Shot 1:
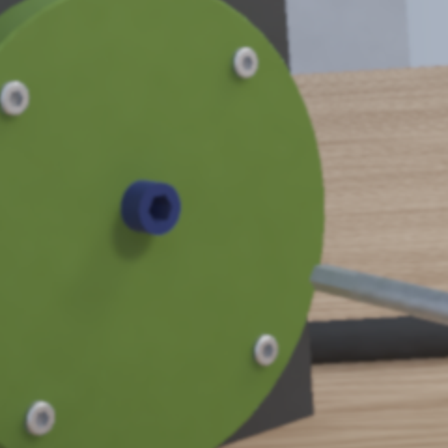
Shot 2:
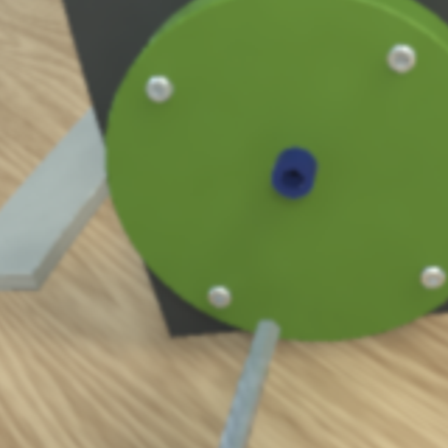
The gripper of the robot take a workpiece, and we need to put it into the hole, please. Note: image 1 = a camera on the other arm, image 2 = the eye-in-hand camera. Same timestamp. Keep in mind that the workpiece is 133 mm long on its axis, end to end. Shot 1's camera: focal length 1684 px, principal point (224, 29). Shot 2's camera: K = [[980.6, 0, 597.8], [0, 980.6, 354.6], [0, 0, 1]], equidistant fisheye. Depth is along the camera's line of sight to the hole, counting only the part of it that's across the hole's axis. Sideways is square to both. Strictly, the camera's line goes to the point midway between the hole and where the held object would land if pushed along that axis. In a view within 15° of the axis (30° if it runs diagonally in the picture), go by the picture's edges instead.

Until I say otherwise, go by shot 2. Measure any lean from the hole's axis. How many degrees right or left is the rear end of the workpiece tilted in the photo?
3° left.
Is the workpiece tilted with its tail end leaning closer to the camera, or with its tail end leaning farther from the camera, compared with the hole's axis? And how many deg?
farther, 3°
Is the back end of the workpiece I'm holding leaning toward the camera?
No.
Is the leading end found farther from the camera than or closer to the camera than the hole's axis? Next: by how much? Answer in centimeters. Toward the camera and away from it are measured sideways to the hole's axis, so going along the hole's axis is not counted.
farther, 0.7 cm
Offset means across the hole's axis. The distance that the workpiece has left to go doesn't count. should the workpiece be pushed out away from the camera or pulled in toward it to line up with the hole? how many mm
pulled in toward the camera, 7 mm
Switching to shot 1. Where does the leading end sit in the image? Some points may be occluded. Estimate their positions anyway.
(319, 277)
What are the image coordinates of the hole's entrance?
(160, 208)
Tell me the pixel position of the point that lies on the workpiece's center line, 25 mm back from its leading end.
(428, 303)
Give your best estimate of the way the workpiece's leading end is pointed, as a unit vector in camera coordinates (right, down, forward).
[-0.60, -0.04, 0.80]
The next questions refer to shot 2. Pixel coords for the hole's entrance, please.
(292, 179)
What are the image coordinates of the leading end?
(268, 328)
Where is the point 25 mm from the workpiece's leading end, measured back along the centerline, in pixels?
(238, 428)
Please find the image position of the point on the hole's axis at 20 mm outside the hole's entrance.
(277, 233)
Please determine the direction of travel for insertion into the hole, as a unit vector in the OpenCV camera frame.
[-0.10, -0.66, 0.74]
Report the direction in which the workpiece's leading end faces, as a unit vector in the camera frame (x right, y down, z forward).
[-0.04, -0.68, 0.73]
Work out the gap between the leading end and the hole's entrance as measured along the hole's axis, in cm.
4.0 cm
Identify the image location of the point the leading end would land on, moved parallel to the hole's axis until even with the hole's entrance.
(299, 208)
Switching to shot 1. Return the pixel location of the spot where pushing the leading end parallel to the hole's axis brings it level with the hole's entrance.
(163, 249)
